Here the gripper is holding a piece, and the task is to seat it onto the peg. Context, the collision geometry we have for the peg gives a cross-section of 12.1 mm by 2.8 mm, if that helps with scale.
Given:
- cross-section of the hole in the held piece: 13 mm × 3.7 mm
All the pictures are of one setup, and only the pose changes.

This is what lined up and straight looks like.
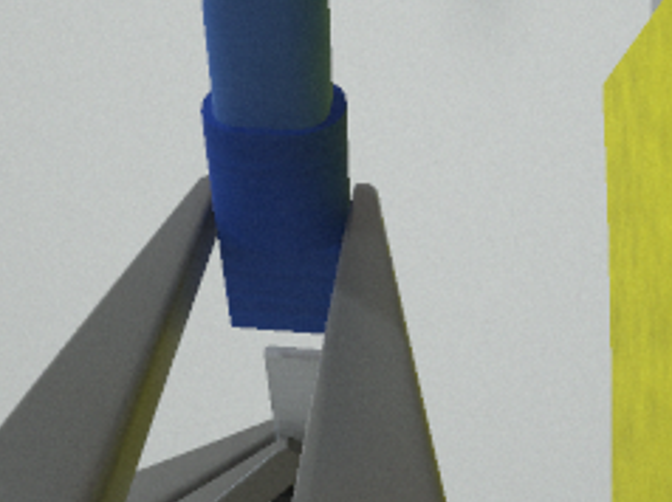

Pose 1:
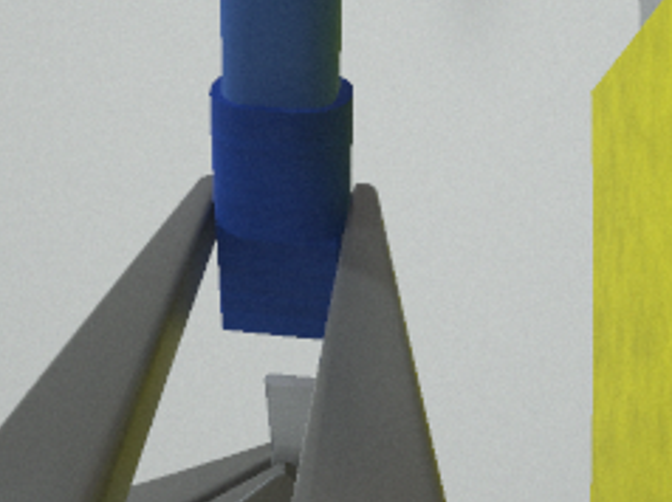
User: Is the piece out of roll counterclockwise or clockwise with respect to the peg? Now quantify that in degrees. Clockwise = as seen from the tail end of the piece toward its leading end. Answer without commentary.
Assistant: 0 degrees
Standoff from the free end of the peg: 1.51 cm

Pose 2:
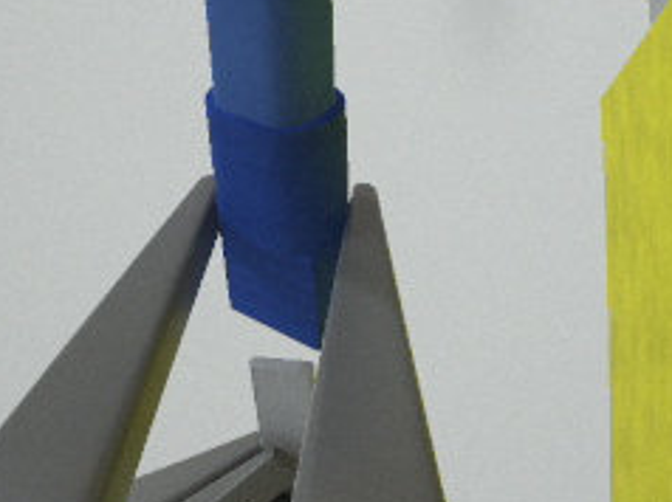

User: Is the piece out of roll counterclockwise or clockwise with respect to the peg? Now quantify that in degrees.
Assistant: Clockwise, 29 degrees
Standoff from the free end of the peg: 1.30 cm

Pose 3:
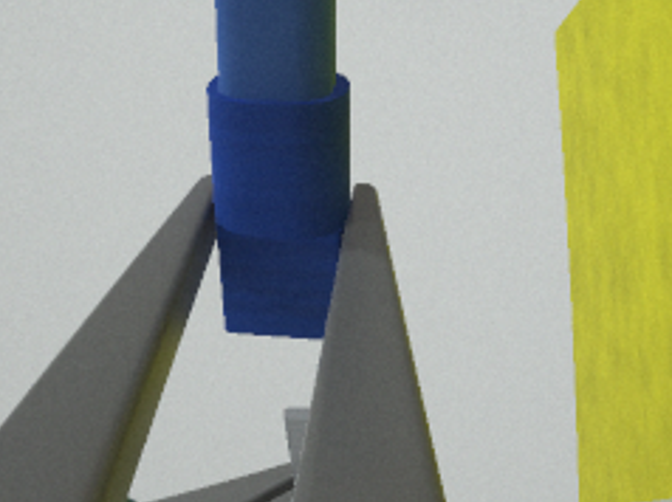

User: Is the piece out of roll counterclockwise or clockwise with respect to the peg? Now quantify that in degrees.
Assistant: Clockwise, 4 degrees
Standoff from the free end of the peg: 2.72 cm

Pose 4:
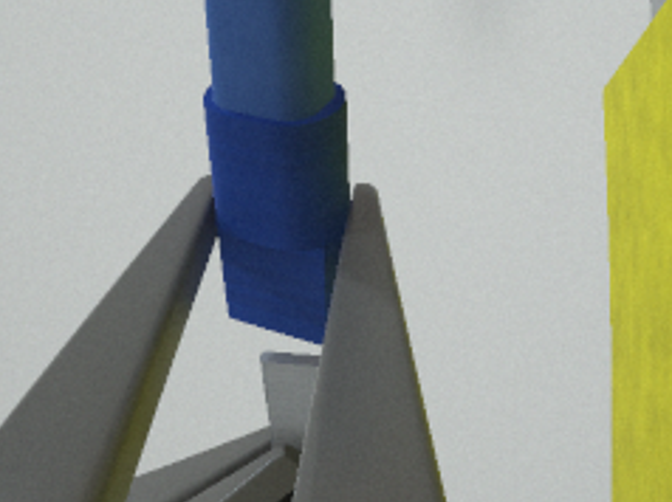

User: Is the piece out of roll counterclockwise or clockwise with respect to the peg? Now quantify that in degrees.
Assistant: Clockwise, 18 degrees
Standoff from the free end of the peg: 0.86 cm

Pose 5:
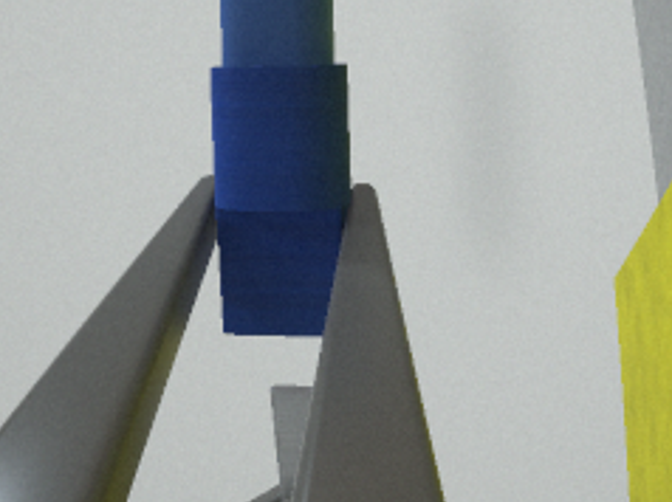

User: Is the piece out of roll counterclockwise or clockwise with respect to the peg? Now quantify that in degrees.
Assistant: 0 degrees
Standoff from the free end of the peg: 1.17 cm

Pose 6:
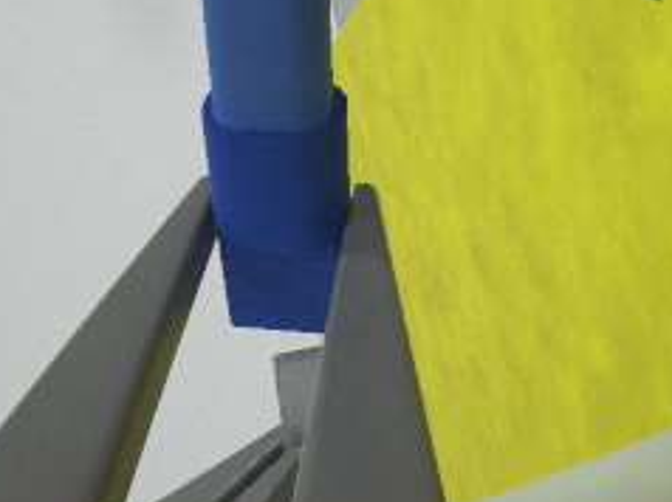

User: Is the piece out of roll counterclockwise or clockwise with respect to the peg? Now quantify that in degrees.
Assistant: Clockwise, 22 degrees
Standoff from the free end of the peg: 1.03 cm

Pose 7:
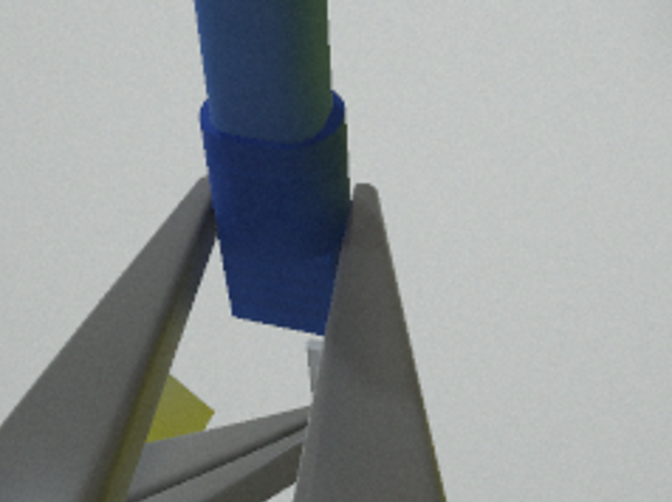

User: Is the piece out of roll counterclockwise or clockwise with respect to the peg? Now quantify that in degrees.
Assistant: Counterclockwise, 3 degrees
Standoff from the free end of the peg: 2.26 cm
